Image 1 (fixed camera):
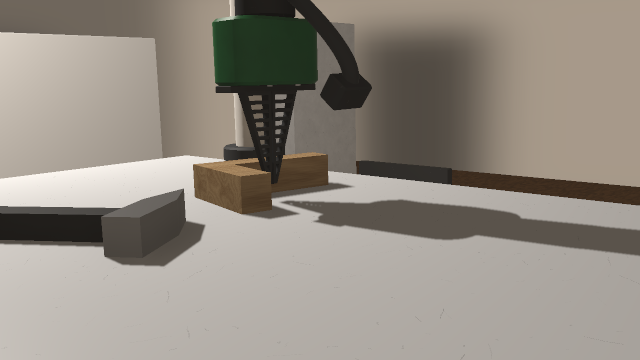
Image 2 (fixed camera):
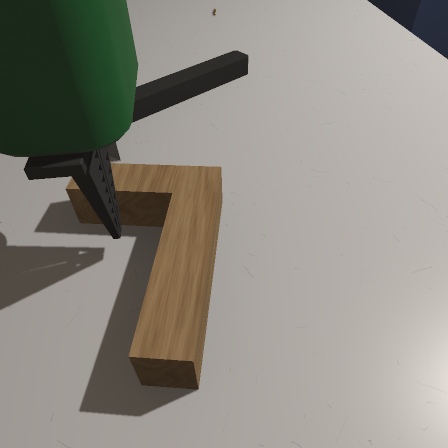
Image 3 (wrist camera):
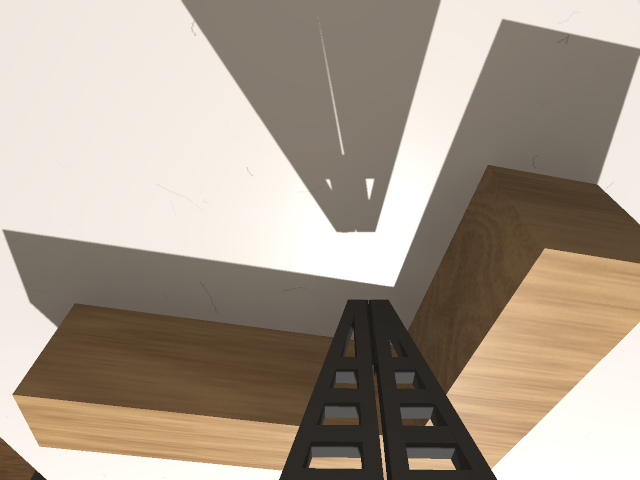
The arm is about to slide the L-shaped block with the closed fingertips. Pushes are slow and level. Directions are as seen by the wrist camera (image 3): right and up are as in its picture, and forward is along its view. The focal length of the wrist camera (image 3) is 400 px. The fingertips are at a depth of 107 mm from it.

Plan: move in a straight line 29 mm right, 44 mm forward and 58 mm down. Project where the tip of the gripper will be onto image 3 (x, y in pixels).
[430, 441]

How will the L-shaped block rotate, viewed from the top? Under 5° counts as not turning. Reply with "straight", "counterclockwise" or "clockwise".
clockwise
